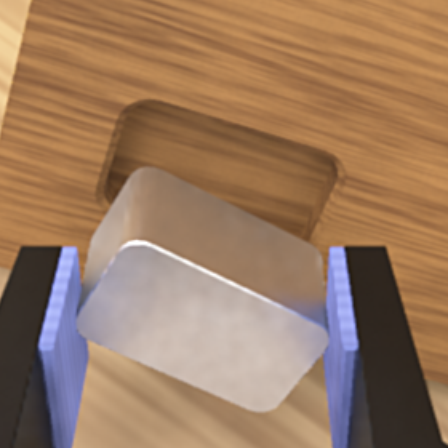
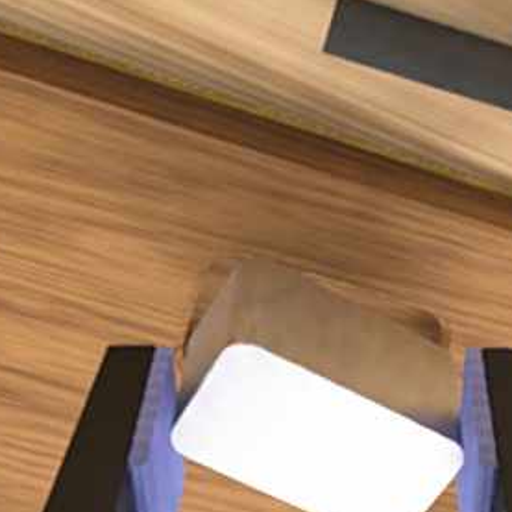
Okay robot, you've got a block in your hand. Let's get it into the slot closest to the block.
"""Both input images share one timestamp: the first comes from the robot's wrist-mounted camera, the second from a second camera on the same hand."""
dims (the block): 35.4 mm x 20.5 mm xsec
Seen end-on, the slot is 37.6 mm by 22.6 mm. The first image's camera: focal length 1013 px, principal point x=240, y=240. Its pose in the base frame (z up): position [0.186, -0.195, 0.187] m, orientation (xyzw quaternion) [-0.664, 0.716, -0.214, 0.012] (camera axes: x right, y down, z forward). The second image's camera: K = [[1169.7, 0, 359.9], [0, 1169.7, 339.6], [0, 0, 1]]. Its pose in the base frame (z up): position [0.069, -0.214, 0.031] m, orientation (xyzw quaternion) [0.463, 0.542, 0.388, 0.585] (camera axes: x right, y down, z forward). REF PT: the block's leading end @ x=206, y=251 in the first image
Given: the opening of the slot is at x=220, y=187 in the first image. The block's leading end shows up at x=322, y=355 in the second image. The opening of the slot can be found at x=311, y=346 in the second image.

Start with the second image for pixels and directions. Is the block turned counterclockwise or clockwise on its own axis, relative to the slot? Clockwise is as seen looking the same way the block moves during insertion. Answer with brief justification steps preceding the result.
Across its leading end, its midline runs from x=212, y=301 to x=425, y=405
Matched to the slot, that would run from x=203, y=321 to x=437, y=387
So it's rolled about 12° clockwise
So: Clockwise

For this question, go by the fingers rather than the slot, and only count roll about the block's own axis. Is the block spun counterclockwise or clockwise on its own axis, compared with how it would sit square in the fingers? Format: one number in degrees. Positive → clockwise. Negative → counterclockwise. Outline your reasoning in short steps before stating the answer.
Across its leading end, its midline runs from x=212, y=301 to x=425, y=405
Square in the fingers, that would run from x=199, y=354 to x=445, y=356
So it's rolled about 31° clockwise
So: 31

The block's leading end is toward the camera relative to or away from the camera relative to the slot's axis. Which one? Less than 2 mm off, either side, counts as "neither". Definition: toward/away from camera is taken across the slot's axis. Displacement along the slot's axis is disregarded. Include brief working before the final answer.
The second image: leading end at x=322, y=355, slot at x=311, y=346
The first image: leading end at x=206, y=251, slot at x=220, y=187
Let g be the gap along the axis, d the offset away from the second image's camera, and s the offset to the right in the second image
s ≈ 1.8 mm
In the second image it looks 1.1 mm out along the axis: 0.58 g + 0.82 d - 0.01 s = 1.1
In the first image it looks 10.7 mm out along the axis: 0.53 g - 0.85 d - 0.01 s = 10.7
Solving: g = 10.5 mm, d = -6.1 mm
So: Toward
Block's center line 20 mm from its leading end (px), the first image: x=203, y=329
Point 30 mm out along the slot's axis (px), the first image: x=216, y=295
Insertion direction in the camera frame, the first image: [0.00, -0.57, 0.82]
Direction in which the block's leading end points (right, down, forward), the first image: [0.00, -0.57, 0.82]
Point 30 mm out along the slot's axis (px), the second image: x=303, y=476
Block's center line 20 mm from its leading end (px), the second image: x=318, y=444
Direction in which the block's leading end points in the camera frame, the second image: [0.00, -0.57, 0.82]
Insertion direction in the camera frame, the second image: [0.00, -0.57, 0.82]
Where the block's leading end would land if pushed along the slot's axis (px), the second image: x=324, y=314
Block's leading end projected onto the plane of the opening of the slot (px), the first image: x=208, y=216

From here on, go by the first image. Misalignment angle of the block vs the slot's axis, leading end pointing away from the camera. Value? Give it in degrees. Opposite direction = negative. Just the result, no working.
0

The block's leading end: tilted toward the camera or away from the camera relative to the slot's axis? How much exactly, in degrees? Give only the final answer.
0°
